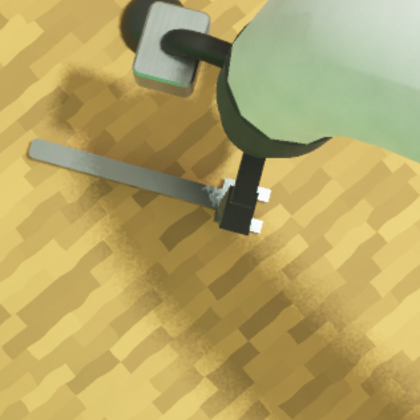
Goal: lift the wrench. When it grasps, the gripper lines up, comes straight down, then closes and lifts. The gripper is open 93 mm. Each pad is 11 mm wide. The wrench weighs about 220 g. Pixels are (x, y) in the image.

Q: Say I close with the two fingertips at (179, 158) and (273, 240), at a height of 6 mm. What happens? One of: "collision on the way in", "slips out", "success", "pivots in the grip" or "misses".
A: success
